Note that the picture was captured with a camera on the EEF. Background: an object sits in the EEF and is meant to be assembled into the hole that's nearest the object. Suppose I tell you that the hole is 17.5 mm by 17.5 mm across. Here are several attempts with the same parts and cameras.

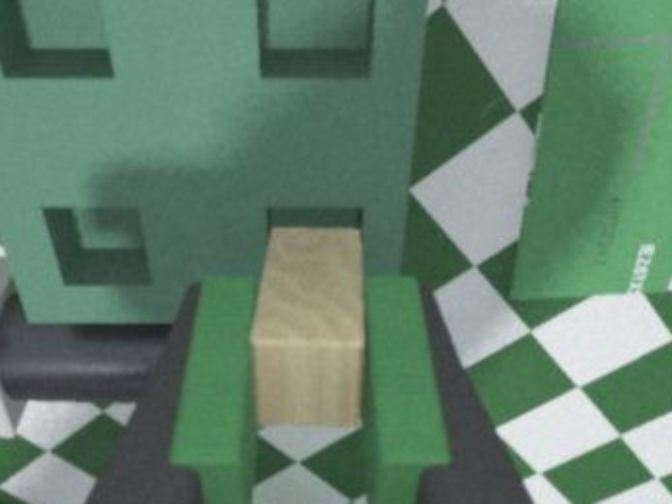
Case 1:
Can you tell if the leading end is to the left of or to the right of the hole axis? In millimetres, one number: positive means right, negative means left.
0.2
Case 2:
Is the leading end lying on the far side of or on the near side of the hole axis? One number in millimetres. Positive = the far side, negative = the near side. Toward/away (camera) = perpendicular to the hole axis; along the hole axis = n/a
0.1
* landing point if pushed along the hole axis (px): (315, 248)
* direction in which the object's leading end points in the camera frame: [0.04, -0.59, 0.81]
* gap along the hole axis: 5.6 mm

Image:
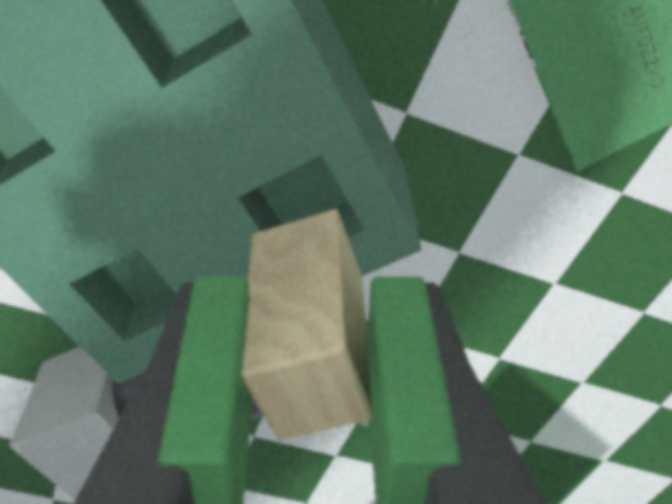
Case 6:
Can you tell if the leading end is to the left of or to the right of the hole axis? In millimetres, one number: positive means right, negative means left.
1.3
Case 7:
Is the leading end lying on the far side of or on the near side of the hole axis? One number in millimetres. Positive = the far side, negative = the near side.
2.9
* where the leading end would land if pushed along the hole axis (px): (309, 227)
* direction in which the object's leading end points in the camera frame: [0.00, -0.68, 0.73]
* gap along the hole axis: 9.2 mm
